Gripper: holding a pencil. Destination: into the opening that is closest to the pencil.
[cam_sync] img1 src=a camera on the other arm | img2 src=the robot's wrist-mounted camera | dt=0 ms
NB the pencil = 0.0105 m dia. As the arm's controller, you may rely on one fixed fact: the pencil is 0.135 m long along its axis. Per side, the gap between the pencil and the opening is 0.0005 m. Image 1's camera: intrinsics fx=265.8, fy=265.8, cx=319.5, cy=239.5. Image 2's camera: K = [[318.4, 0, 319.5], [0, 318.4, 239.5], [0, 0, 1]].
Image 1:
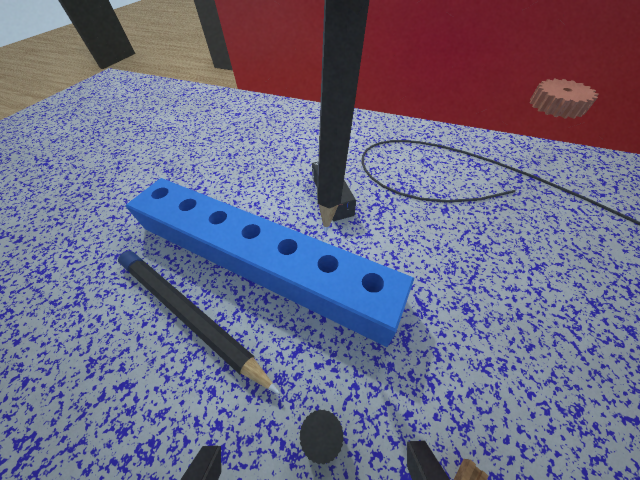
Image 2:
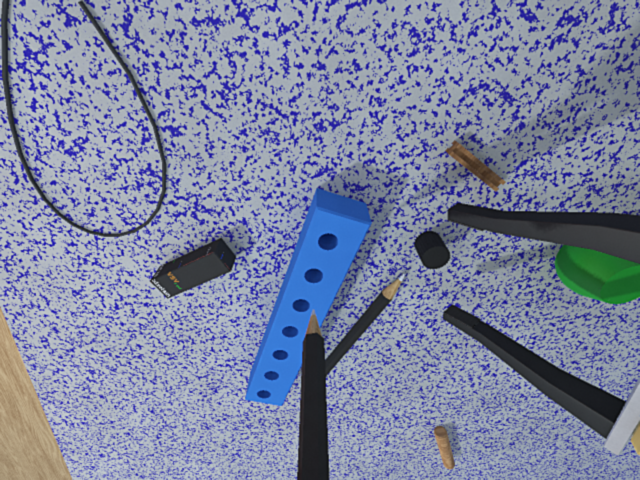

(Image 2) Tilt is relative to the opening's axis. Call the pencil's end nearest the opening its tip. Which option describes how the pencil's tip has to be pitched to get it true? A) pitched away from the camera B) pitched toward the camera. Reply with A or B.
B
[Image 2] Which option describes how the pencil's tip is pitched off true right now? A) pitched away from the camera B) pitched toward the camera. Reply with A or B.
A
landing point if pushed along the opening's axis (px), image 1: (326, 263)
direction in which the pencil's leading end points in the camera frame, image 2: [-0.02, -0.48, 0.88]
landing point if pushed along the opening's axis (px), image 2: (313, 277)
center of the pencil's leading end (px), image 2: (313, 310)
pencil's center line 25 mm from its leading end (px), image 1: (329, 192)
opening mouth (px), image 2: (313, 275)
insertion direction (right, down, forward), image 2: [-0.01, -0.54, 0.84]
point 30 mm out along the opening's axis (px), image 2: (313, 312)
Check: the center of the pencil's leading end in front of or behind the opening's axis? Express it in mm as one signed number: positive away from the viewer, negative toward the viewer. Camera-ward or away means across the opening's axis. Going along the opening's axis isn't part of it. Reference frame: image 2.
1
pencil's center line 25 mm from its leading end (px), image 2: (313, 346)
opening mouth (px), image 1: (327, 263)
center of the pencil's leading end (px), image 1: (325, 231)
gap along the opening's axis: 28 mm
